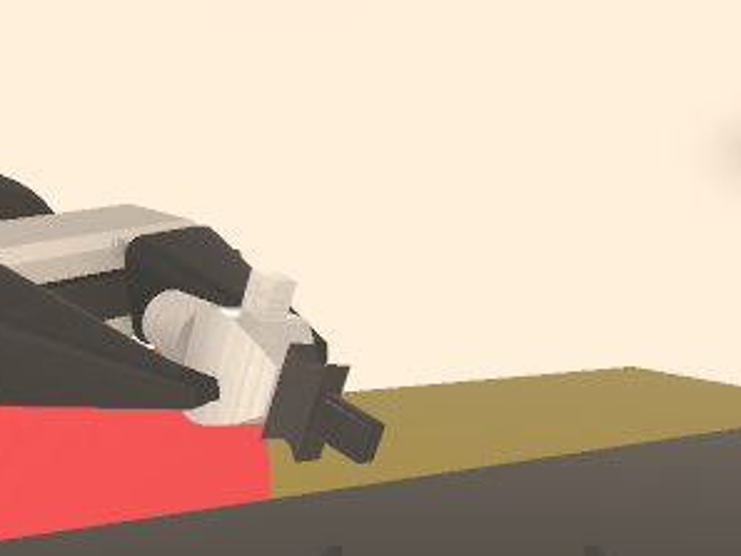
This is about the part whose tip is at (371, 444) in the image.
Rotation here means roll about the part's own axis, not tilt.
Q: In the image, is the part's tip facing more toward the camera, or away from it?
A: toward
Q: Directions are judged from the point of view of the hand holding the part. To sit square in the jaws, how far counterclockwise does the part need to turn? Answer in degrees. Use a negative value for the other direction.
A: -16
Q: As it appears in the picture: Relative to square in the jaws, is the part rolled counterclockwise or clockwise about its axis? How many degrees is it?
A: clockwise, 16°
